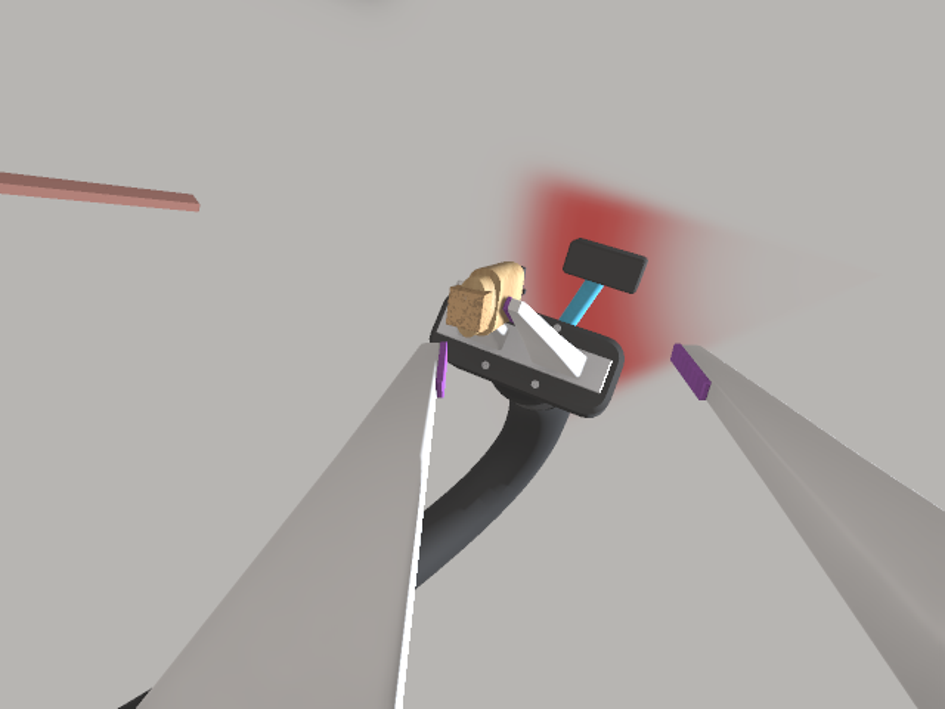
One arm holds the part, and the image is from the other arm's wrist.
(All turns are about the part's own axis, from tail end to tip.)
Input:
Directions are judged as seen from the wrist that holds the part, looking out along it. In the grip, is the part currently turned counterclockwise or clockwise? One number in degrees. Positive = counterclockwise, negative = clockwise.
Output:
-6
